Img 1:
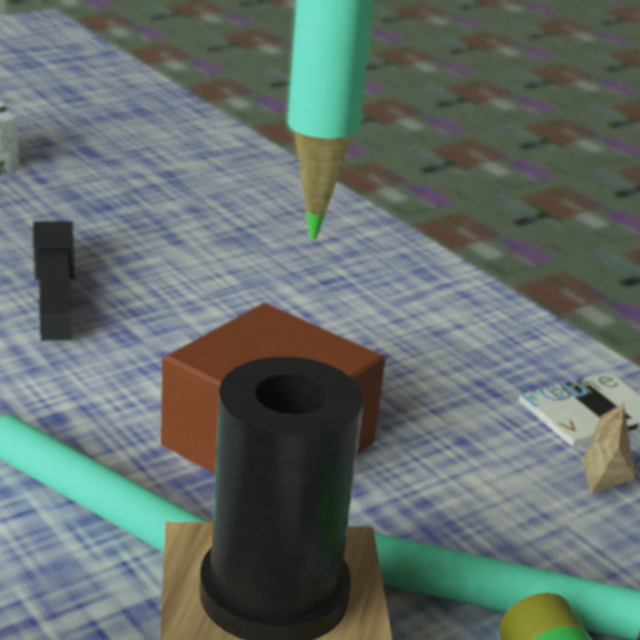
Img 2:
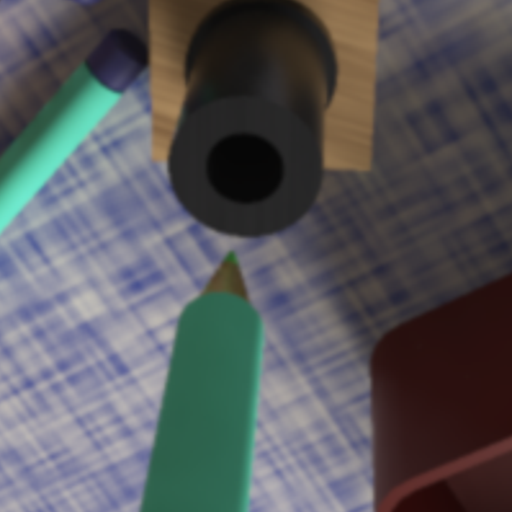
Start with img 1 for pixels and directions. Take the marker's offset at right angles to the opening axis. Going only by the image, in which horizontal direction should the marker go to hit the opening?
Leftward
